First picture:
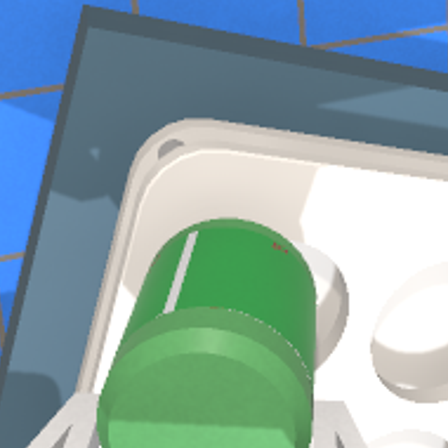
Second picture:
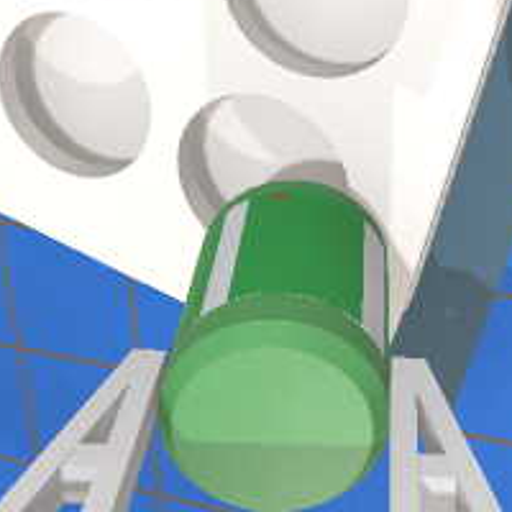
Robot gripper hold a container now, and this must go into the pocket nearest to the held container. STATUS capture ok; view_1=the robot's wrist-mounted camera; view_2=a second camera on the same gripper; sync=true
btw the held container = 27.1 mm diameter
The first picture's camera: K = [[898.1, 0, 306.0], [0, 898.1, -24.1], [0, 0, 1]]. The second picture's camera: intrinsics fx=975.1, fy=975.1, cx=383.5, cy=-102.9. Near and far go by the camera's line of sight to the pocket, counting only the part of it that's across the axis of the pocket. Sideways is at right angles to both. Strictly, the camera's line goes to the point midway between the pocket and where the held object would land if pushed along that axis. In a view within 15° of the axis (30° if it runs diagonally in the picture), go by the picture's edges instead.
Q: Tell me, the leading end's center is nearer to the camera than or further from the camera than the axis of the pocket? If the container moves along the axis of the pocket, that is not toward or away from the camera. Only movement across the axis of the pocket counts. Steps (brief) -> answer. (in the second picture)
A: The second picture: leading end at [295, 254], pocket at [261, 180]
The first picture: leading end at [231, 291], pocket at [269, 318]
Let g be the gap along the axis, d the offset away from the second picture's camera, and s the offset to the right in the second picture
s ≈ 10.6 mm
In the second picture it looks 4.4 mm out along the axis: 0.63 g + 0.77 d - 0.04 s = 4.4
In the first picture it looks -6.3 mm out along the axis: 0.59 g - 0.47 d - 0.66 s = -6.3
Solving: g = 3.7 mm, d = 3.2 mm
Final answer: further
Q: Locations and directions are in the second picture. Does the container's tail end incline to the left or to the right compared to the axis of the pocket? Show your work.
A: Leading end at [295, 254]
30 mm back along its center line: [274, 412]
If it were straight, that would be at [195, 399]
The difference has a component of 70.9 px to the right
At about 8.66 px/mm, that's 70.9 / 8.66 = 8.2 mm
Its tail end leans asin(8.2 / 30) = 16° that way, so its leading end points to the left
Final answer: right
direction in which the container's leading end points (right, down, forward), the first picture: [0.03, -0.20, 0.98]
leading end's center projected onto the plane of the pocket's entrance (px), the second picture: [305, 239]
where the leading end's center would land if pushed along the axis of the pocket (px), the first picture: [226, 278]
